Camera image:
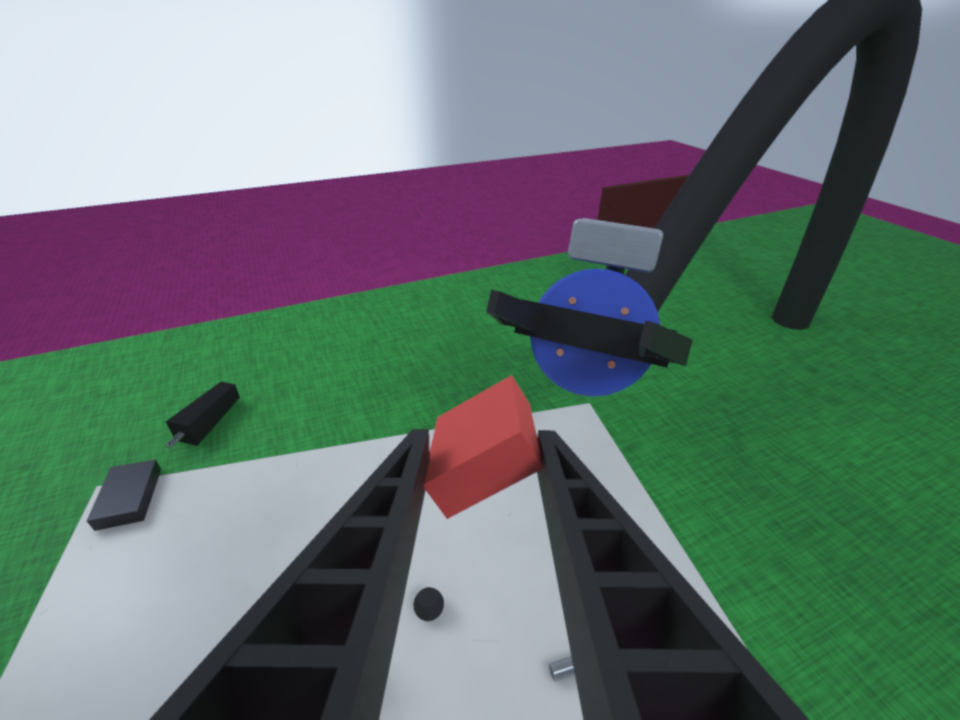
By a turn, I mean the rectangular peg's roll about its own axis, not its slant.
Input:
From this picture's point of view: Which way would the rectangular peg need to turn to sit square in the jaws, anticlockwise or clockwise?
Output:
clockwise

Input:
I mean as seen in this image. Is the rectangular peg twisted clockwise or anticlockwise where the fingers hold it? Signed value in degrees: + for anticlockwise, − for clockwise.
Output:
32
